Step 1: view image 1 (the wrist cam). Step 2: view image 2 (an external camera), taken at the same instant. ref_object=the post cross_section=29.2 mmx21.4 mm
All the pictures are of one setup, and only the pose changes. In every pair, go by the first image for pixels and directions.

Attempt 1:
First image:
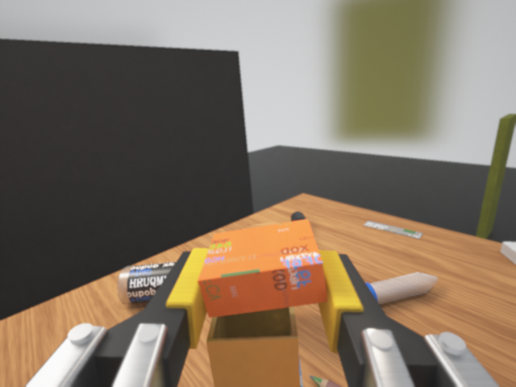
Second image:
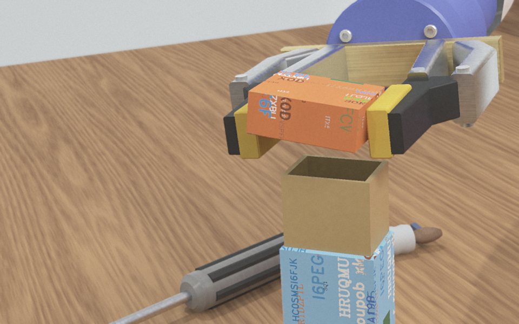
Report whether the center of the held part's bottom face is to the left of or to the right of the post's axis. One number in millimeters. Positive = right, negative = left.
5.9

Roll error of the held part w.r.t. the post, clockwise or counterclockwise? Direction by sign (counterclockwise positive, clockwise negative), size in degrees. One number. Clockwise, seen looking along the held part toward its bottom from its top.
0

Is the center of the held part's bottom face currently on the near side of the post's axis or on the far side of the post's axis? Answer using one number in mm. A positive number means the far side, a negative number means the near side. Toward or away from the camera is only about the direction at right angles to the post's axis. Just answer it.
1.3

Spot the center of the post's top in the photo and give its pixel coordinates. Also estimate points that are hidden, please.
[253, 315]

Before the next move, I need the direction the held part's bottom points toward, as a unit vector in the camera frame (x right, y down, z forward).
[0.19, 0.92, 0.33]

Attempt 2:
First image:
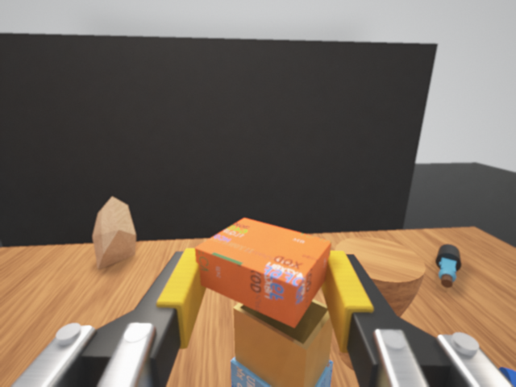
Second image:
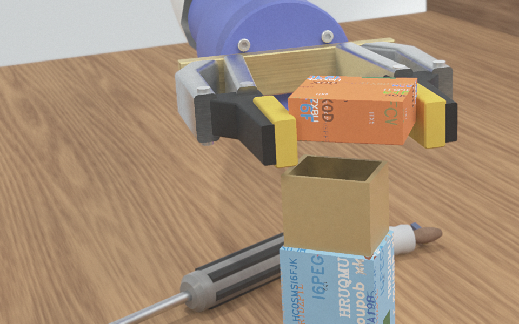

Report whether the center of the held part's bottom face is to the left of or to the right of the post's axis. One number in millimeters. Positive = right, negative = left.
-7.1

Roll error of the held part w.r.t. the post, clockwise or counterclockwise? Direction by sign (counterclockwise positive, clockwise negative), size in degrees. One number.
5

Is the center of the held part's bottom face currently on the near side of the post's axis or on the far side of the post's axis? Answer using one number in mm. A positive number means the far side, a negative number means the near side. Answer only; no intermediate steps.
-0.7

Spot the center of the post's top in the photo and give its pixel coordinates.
[284, 308]

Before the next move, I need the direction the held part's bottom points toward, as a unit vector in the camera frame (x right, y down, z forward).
[0.00, 0.95, 0.32]

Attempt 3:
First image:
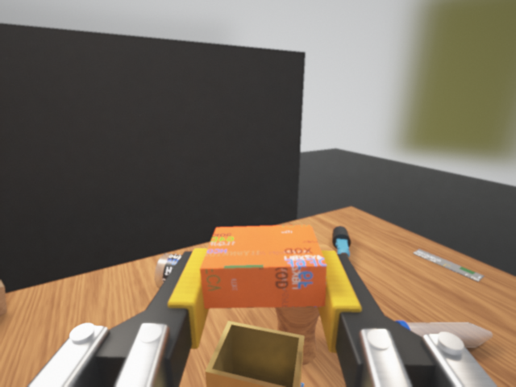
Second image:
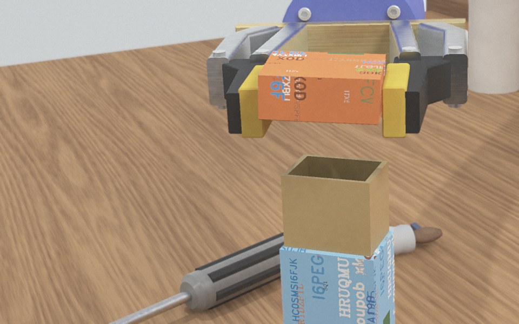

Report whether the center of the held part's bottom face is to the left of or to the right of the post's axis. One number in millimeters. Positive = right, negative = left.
2.1

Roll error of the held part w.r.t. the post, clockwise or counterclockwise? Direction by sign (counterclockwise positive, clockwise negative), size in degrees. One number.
12

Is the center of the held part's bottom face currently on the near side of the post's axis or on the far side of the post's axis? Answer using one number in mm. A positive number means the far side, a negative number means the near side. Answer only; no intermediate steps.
8.8

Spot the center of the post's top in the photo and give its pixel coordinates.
[258, 352]

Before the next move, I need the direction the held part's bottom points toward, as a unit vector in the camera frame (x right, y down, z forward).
[0.05, 0.95, 0.30]
